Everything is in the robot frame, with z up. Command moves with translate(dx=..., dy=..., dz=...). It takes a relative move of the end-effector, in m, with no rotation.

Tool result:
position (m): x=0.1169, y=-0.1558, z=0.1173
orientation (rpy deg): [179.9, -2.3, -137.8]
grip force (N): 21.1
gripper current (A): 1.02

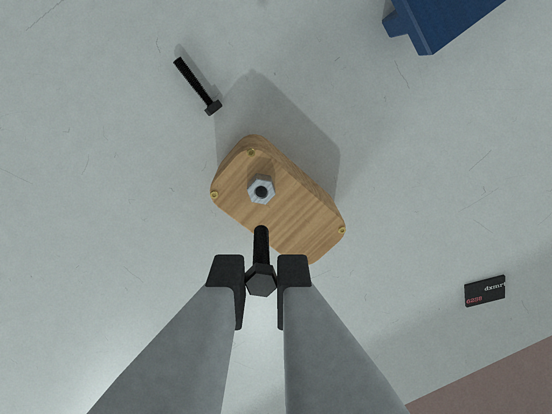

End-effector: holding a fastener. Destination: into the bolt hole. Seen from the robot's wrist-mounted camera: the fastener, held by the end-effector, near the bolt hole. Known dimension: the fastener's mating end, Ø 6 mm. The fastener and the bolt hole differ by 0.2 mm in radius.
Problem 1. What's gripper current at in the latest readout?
1.02 A
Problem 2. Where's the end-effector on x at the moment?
0.1169
